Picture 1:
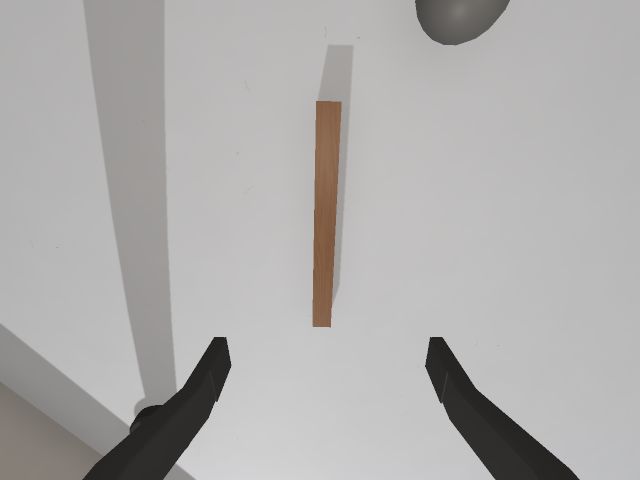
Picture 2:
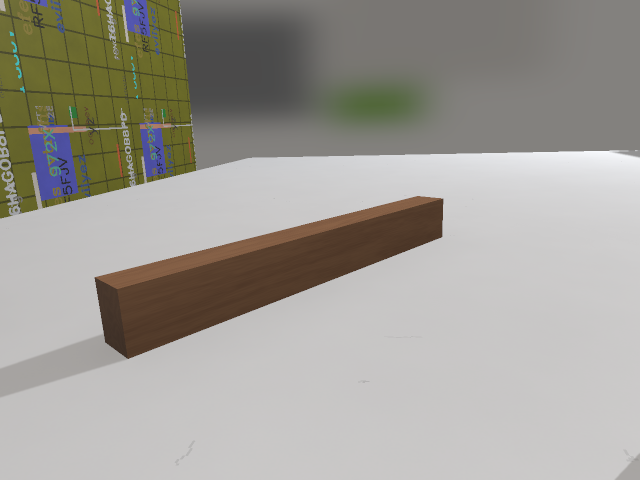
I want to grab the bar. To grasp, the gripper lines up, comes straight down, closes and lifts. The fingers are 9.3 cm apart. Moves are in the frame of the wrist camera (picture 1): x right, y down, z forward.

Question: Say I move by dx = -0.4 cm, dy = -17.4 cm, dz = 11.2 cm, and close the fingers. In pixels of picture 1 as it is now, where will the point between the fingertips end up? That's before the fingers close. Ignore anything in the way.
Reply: (319, 100)

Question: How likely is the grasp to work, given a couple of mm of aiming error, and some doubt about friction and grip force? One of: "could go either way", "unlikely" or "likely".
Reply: likely

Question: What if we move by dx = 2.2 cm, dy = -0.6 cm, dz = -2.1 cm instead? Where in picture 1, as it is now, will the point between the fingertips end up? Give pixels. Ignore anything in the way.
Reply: (384, 356)

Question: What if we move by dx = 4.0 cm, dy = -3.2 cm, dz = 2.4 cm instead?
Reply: (397, 276)

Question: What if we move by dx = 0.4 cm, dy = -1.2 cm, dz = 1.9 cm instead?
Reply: (333, 314)

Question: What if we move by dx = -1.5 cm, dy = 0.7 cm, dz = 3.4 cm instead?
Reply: (299, 340)
